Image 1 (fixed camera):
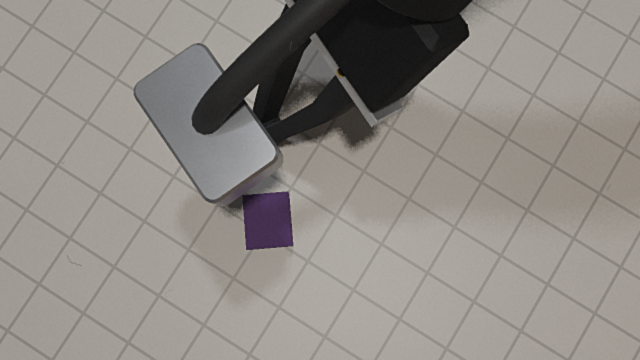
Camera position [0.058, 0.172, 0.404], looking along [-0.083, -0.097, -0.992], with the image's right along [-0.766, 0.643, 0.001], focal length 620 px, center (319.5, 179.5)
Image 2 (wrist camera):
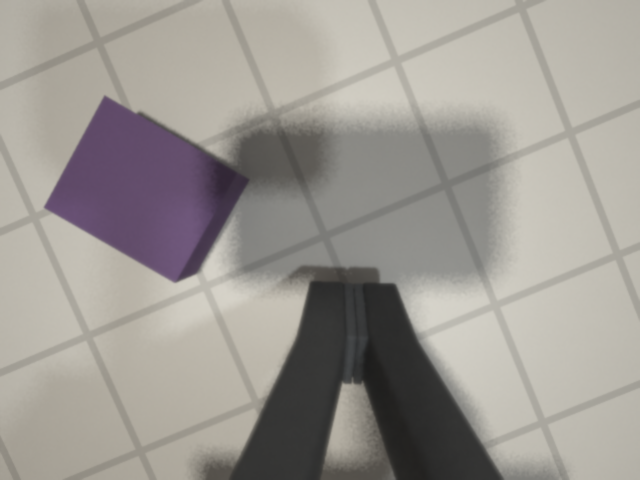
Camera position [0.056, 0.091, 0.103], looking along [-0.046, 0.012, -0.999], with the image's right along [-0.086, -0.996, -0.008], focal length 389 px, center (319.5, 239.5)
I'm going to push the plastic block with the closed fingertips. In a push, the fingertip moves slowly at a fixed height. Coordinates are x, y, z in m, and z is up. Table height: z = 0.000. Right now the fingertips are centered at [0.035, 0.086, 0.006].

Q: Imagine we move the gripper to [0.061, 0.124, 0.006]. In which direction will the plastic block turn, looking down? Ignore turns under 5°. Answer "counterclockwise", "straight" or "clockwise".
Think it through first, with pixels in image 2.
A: The push goes from [351, 305] to [191, 214].
In image 2, it goes mostly left.
The center of mass is at [154, 192].
The push's line passes through the center of mass.
Pushing left, through the center of mass, slides it with almost no turn.
Answer: straight

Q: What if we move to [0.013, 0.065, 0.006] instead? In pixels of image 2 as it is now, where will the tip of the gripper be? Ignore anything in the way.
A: [443, 381]
